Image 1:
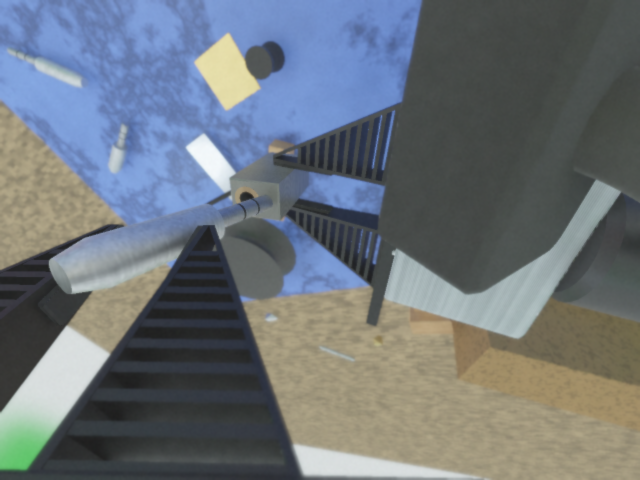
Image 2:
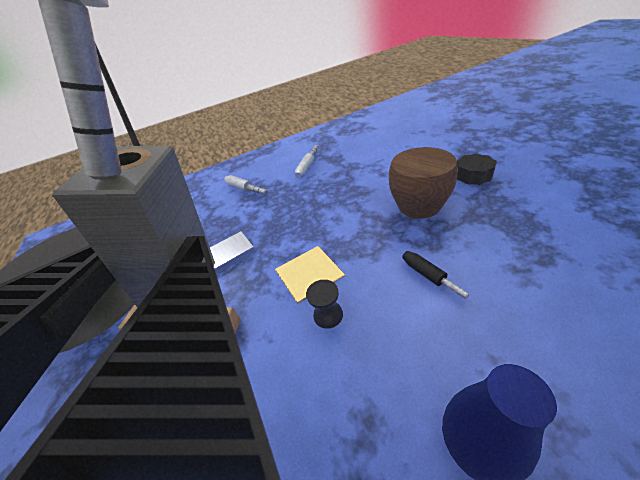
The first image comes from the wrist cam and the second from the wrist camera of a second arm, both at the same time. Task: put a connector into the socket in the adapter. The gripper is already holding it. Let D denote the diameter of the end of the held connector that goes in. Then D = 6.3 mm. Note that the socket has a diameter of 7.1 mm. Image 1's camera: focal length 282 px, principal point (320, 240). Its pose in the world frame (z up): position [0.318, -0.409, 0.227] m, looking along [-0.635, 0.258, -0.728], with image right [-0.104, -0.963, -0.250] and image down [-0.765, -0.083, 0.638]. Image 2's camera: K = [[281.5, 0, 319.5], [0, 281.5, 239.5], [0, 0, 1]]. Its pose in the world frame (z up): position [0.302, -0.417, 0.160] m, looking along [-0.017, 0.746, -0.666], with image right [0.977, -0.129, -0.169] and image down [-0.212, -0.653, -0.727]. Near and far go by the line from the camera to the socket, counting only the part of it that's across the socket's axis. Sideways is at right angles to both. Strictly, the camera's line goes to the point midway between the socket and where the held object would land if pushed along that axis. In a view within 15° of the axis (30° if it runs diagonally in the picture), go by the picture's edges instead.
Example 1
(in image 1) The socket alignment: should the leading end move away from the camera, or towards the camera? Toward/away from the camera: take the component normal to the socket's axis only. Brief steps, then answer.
Image 1: leading end at (267, 201), socket at (247, 199)
Image 2: leading end at (104, 176), socket at (124, 159)
Let g be the gap along the axis, d the offset away from image 1's camera, and s the offset downward in image 1
s ≈ 6.2 mm
In image 1 it looks -5.7 mm out along the axis: 0.59 g + 0.81 d - 0.03 s = -5.7
In image 2 it looks -2.4 mm out along the axis: 0.93 g + 0.37 d - 0.06 s = -2.4
Solving: g = 0.7 mm, d = -7.3 mm
Final answer: Away
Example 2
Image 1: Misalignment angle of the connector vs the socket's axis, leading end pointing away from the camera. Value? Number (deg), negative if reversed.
-6
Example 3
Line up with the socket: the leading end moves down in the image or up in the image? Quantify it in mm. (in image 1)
6.2 mm up
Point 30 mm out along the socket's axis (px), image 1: (206, 233)
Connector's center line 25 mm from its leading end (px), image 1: (222, 218)
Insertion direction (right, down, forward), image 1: [0.24, -0.50, 0.83]
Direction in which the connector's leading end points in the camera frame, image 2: [-0.12, 0.88, 0.46]
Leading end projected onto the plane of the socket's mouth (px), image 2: (106, 179)
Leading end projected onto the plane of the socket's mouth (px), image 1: (268, 201)
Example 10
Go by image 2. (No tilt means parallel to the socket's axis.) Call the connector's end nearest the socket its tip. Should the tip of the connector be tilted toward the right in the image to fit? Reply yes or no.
yes
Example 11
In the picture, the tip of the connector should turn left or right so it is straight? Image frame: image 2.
right
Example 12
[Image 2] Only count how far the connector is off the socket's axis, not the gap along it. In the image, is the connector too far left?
Yes
